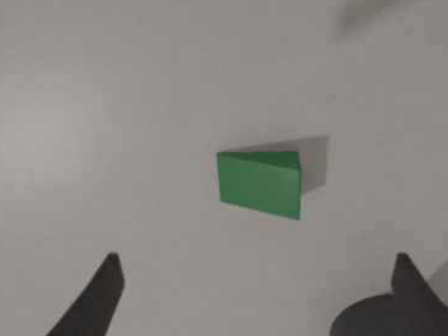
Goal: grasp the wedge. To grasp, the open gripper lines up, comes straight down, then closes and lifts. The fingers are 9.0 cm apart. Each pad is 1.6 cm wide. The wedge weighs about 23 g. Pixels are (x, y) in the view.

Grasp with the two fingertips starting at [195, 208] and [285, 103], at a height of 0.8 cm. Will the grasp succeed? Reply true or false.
false
